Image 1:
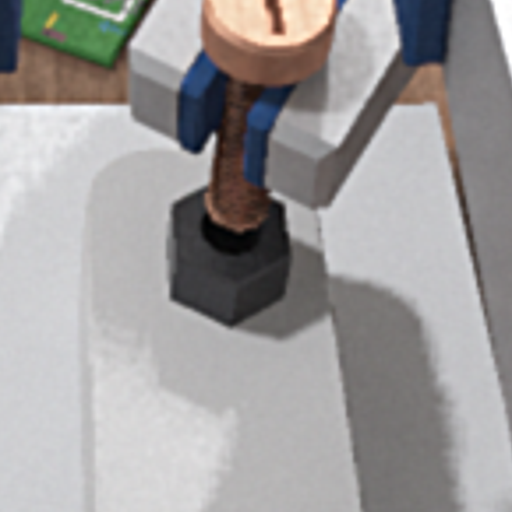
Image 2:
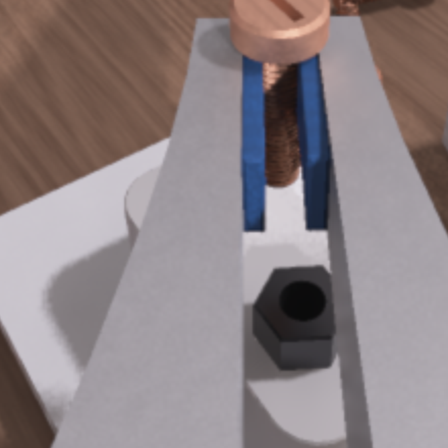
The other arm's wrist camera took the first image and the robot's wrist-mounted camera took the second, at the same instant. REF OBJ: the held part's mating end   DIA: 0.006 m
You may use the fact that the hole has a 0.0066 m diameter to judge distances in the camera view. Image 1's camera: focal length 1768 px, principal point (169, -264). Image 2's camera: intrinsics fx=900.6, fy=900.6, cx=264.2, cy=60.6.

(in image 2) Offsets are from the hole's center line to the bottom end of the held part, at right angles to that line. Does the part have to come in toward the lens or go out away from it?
in

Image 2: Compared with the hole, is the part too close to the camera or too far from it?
Too far

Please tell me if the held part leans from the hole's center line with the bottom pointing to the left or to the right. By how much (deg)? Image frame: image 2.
0 degrees

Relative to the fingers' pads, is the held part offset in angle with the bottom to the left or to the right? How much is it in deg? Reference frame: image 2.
0 degrees
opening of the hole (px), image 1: (231, 228)
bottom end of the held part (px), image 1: (237, 204)
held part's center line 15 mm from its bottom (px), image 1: (254, 102)
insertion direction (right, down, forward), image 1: [-0.08, 0.77, 0.63]
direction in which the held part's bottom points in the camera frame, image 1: [-0.08, 0.77, 0.63]
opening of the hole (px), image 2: (302, 300)
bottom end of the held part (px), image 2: (277, 172)
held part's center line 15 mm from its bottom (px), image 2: (278, 90)
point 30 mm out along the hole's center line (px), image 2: (308, 151)
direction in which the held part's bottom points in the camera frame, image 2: [0.00, 0.75, 0.66]
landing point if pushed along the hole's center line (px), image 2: (277, 249)
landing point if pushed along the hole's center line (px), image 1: (220, 305)

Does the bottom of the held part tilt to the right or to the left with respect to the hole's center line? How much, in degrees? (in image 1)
0 degrees

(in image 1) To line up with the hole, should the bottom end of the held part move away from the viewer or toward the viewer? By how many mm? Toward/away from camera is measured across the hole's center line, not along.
9.2 mm away

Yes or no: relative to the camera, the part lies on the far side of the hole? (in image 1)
No
